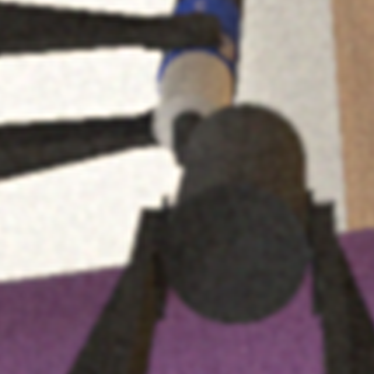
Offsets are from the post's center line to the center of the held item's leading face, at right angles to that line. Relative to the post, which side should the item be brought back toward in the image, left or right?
Left
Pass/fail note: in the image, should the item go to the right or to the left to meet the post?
To the left
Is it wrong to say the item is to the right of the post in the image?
No
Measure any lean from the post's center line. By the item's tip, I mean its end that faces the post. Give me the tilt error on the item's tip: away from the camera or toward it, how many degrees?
Away from the camera, 8°
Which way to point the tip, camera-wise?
Toward the camera.
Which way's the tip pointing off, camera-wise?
Away from the camera.
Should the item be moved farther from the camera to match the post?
Yes
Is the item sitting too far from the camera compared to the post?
No
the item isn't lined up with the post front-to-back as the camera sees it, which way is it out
forward, toward the camera
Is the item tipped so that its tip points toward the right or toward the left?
Its tip points toward the right.
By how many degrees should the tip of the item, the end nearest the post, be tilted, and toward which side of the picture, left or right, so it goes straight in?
2° to the left
